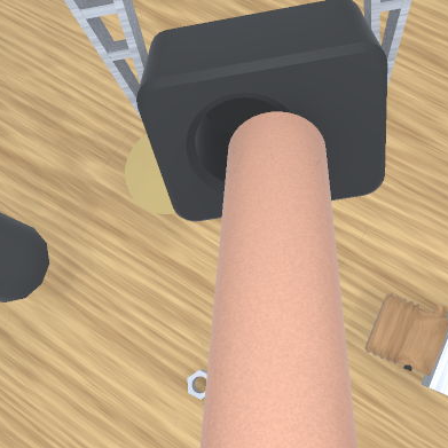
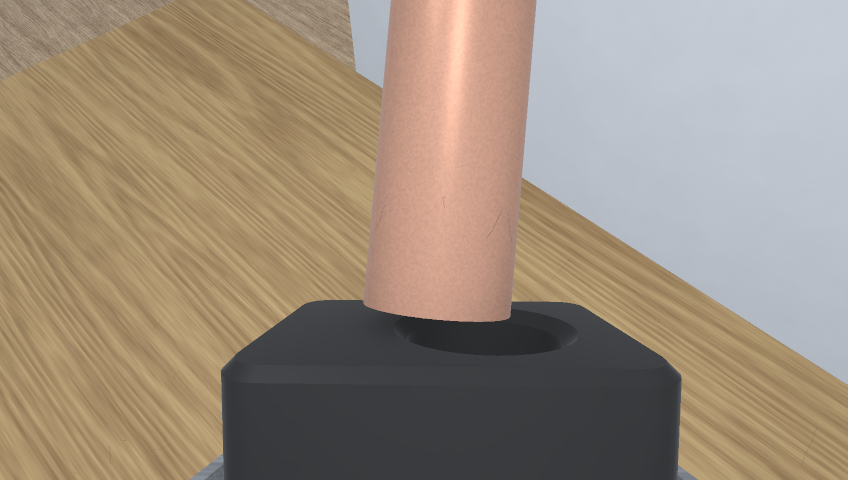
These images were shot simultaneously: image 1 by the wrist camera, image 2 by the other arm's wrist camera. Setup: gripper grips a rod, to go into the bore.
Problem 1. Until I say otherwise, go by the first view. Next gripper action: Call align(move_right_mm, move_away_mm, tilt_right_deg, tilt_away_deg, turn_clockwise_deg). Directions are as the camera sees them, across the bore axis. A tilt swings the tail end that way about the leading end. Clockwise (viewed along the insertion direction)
align(-7.2, -0.8, 4, -5, 0)
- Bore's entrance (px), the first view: (245, 149)
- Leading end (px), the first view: (276, 154)
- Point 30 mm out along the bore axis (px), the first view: (249, 233)
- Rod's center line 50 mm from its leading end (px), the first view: (277, 342)
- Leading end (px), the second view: (436, 308)
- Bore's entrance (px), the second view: (483, 326)
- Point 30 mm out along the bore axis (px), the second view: (486, 124)
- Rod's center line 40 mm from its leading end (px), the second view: (458, 51)
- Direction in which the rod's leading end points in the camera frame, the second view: [-0.09, 1.00, -0.02]
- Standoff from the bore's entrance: 2 mm
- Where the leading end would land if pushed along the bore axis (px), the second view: (436, 323)
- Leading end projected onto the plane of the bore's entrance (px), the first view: (276, 149)
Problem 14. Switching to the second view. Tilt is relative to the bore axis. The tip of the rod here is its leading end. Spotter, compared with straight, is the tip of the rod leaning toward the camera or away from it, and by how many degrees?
Toward the camera, 5°
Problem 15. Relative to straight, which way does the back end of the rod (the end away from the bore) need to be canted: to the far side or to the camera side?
Camera side
